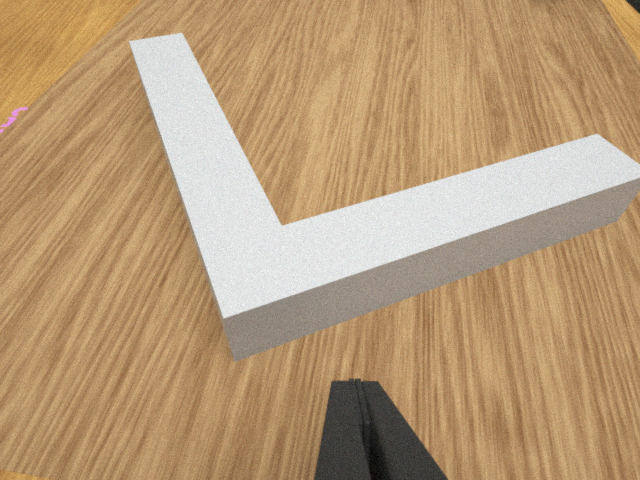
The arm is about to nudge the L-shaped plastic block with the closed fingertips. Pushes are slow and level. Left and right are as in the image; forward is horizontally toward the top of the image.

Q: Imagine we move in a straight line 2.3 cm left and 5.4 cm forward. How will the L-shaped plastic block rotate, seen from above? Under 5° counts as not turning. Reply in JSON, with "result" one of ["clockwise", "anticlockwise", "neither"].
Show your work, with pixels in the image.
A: The push goes from [353, 398] to [278, 246].
In the image, it goes mostly up.
The center of mass is at [310, 184]. Projected to the push's height, it's at [310, 195].
The push's line passes left of the center of mass.
Pushing up, left of the center of mass, turns it clockwise.
Answer: {"result": "clockwise"}
